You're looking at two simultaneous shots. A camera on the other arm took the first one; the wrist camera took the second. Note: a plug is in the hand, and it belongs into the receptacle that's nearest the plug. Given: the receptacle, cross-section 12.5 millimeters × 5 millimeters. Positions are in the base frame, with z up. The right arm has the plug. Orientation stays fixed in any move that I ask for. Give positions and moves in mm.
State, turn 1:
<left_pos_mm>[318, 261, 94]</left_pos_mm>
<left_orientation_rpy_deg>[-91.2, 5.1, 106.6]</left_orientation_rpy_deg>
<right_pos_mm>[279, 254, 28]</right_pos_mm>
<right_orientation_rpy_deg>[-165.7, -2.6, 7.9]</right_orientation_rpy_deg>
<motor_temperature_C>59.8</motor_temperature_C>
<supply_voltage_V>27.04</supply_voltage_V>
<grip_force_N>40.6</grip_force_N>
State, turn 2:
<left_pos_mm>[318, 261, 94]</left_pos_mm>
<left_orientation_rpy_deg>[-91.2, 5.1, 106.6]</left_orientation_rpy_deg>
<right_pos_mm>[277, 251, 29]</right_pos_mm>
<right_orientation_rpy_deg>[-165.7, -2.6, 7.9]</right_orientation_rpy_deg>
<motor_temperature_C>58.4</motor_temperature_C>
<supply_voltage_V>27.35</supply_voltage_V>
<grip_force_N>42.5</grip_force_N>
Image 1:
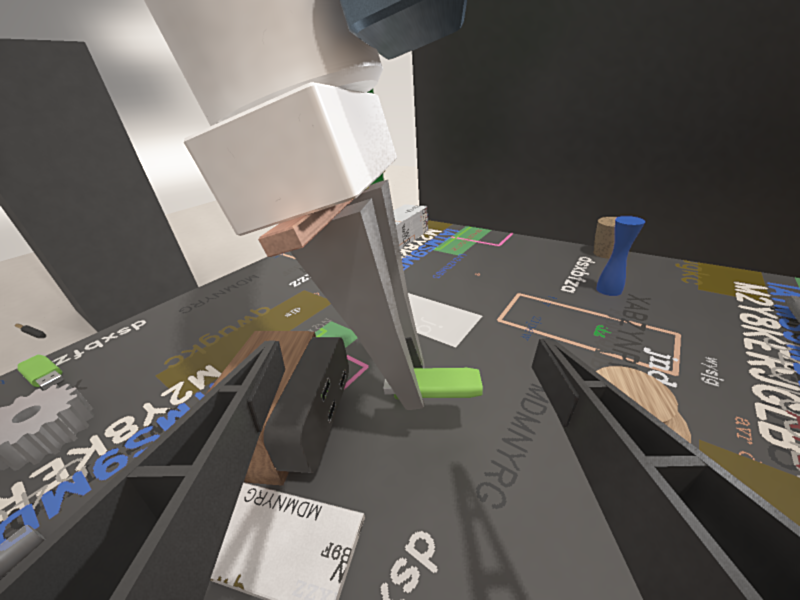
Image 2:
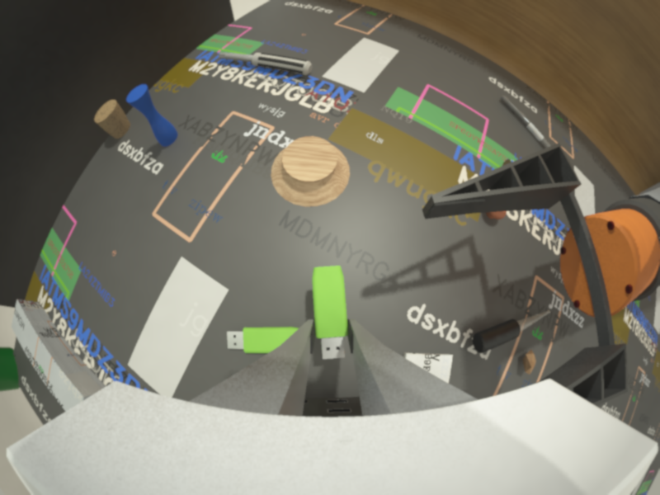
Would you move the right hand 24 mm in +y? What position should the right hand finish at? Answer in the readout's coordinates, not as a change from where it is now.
[277, 275, 29]
